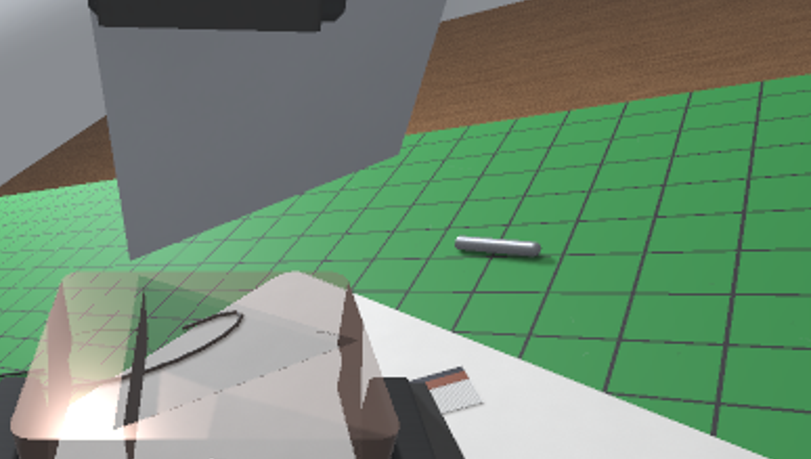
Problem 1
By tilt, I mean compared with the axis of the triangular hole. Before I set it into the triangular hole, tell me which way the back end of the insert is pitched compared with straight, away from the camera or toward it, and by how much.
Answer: Toward the camera by 19°
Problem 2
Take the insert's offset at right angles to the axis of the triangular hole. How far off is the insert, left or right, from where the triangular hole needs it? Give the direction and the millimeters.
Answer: 2.6 mm right
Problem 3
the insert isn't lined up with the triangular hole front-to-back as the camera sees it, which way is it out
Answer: back, away from the camera
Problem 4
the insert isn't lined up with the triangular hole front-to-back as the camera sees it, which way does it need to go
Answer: forward, toward the camera
